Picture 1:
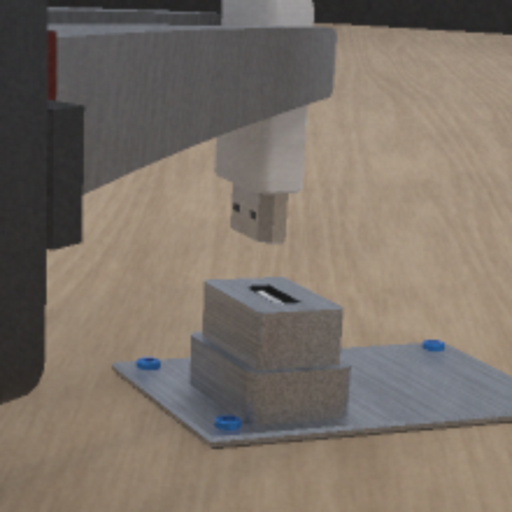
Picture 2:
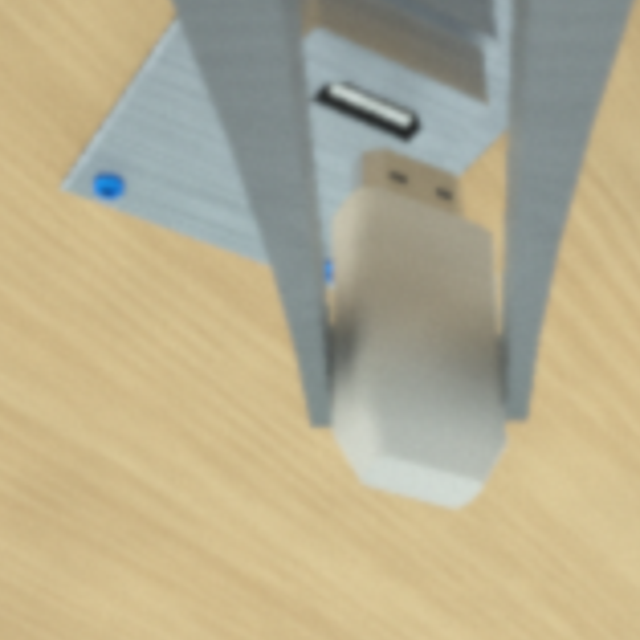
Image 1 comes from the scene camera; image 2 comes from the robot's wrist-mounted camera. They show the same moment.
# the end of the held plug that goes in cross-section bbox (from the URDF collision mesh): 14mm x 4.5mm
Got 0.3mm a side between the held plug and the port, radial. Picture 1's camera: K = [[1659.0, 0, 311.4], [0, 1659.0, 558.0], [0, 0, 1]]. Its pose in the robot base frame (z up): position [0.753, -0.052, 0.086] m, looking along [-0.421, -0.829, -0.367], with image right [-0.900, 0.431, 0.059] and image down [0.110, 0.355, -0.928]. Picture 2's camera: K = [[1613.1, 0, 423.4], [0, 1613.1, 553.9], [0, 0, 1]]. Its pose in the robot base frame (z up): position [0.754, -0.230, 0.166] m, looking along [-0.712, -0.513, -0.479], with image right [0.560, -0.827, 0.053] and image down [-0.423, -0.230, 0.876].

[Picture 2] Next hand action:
Twist the held plug 5° clockwise, as seen from its back end. Shift the held plug 4.5 mm left and 0.5 mm to the near side. Then slide it straight in.
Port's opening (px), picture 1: (272, 294)
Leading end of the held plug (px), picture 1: (254, 234)
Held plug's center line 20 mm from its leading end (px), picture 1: (261, 118)
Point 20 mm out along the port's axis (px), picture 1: (277, 179)
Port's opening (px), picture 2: (371, 109)
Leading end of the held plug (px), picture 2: (411, 170)
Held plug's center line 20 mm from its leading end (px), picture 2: (415, 300)
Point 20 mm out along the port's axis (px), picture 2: (377, 235)
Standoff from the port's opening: 9.8 mm
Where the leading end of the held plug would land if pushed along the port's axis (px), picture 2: (407, 111)
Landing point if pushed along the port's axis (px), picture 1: (252, 289)
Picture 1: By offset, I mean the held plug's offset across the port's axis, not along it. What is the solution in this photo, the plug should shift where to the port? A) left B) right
B
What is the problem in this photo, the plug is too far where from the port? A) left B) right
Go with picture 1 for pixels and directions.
A
